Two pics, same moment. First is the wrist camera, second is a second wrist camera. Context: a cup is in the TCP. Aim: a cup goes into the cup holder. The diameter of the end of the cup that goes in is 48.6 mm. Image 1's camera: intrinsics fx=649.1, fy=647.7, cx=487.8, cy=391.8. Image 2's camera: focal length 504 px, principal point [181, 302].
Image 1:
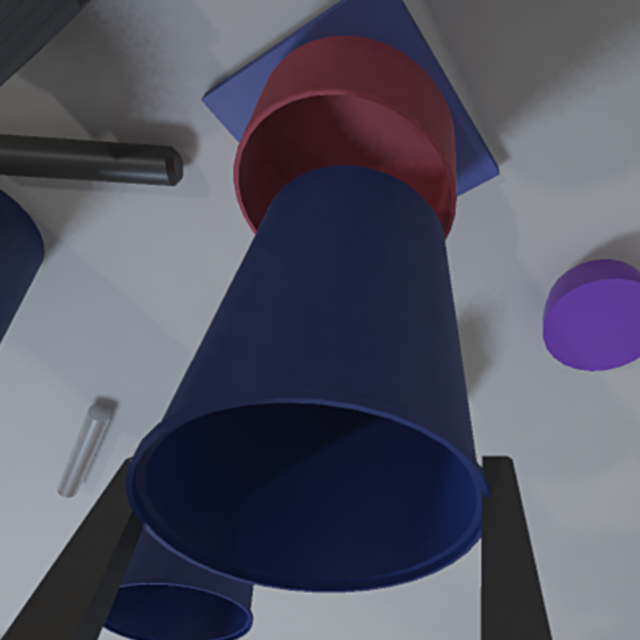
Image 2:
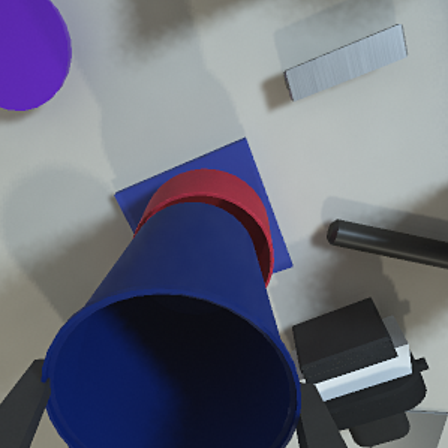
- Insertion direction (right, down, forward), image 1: [-0.05, -0.74, 0.68]
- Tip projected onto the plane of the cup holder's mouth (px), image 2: [195, 248]
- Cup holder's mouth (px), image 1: [347, 200]
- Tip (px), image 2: [193, 262]
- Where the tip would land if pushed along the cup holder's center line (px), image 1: [360, 219]
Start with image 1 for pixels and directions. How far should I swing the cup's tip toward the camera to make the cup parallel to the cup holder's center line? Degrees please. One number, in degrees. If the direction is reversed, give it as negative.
0
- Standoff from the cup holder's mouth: 14.0 mm
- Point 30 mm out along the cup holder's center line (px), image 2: [196, 296]
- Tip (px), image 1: [356, 248]
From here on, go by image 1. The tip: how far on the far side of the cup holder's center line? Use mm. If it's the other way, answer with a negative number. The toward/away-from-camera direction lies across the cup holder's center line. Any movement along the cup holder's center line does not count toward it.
5.4
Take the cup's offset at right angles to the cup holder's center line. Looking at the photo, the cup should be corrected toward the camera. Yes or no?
Yes
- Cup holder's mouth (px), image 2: [200, 262]
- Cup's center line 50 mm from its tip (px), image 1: [336, 381]
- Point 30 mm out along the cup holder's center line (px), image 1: [335, 264]
